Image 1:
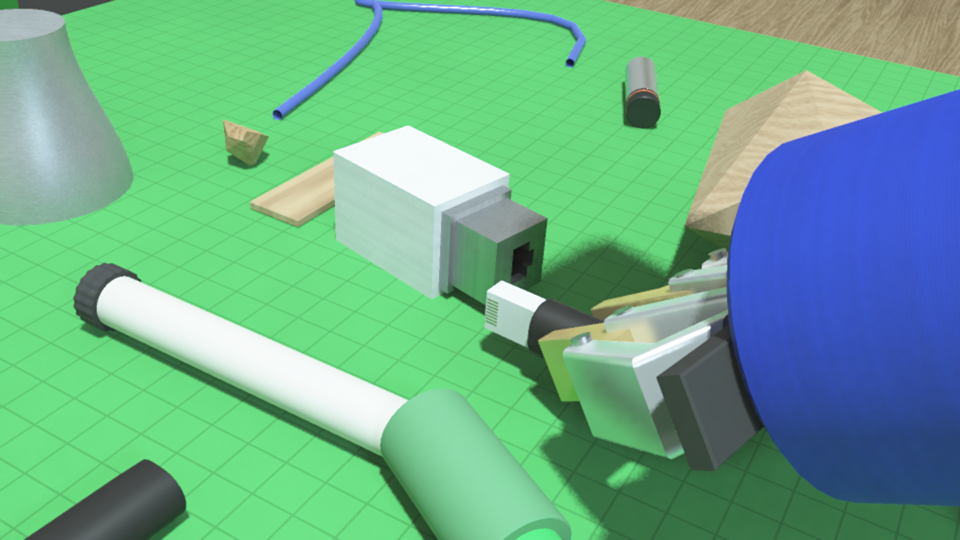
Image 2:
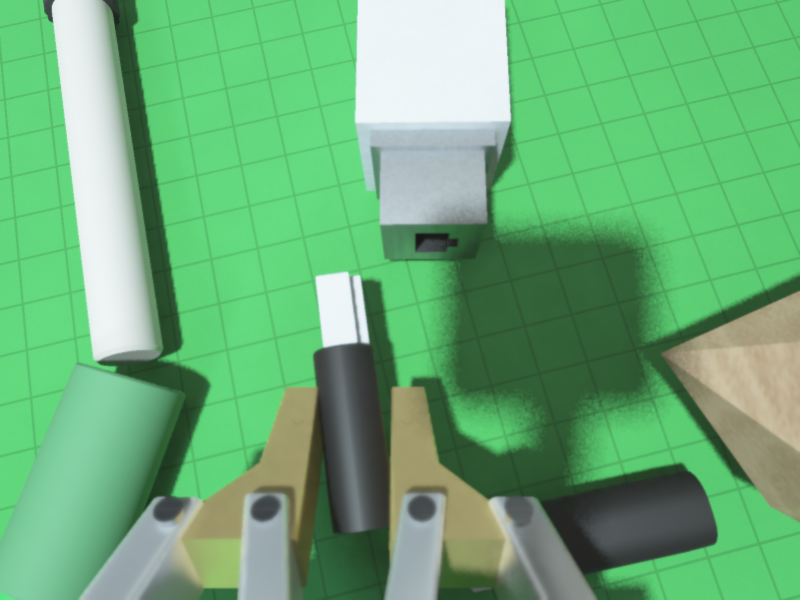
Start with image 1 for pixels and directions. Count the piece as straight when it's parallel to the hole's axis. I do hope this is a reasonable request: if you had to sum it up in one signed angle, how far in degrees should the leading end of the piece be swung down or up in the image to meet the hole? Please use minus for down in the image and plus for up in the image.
+6°
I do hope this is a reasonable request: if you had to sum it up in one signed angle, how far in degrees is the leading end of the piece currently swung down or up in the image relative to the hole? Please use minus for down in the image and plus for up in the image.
-6°
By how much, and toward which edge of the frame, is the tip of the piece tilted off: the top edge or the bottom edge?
6° toward the bottom edge
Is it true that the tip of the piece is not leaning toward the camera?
No
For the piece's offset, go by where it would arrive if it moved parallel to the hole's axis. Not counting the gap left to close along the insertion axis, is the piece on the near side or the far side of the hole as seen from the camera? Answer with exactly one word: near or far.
near
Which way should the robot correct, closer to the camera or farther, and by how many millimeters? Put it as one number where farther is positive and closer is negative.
+16 mm
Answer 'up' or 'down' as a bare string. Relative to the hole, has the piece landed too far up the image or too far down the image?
down
